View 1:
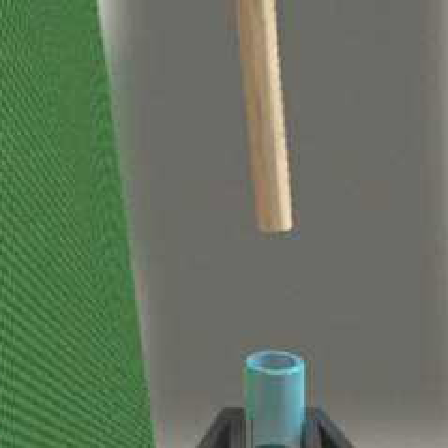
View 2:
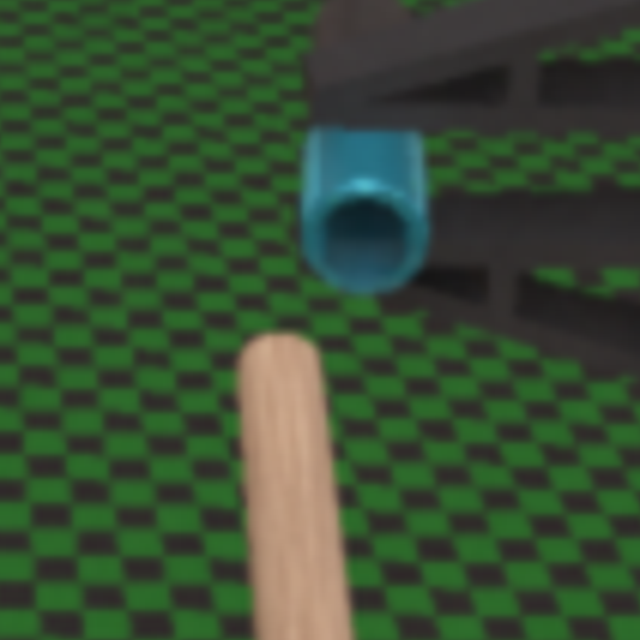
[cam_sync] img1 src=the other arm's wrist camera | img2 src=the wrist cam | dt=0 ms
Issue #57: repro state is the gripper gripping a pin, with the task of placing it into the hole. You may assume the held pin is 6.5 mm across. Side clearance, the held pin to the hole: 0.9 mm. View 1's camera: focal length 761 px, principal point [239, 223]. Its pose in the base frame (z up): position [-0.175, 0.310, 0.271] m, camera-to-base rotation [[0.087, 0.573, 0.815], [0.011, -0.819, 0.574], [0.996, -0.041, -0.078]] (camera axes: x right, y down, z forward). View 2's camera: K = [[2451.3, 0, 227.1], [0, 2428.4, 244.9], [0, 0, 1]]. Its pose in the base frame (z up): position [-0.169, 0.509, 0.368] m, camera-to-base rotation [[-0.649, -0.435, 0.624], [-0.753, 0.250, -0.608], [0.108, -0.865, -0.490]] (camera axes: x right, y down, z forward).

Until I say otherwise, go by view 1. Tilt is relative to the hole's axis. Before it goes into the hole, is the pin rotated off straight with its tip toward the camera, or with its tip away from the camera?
It's rotated with its tip away from the camera.
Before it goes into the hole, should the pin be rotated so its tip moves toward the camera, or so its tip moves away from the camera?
It should be rotated so its tip moves toward the camera.
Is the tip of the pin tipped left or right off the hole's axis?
right
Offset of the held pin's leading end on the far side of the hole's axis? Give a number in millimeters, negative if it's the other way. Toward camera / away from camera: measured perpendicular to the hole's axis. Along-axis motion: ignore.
6.7
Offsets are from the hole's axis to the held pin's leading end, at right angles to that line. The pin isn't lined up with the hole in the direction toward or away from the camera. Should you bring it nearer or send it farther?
Nearer
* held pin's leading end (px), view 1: [274, 226]
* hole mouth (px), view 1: [273, 361]
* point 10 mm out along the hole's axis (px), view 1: [274, 309]
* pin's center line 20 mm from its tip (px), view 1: [265, 121]
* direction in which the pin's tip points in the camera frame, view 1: [0.10, 0.96, 0.28]
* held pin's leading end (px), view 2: [279, 367]
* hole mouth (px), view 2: [364, 241]
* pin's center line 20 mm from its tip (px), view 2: [293, 527]
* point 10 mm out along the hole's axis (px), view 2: [364, 293]
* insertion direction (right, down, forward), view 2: [0.05, -0.44, 0.90]
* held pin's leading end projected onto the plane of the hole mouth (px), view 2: [287, 234]
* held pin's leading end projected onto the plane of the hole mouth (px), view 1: [273, 348]
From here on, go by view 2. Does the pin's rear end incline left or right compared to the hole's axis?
right
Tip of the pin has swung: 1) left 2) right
1
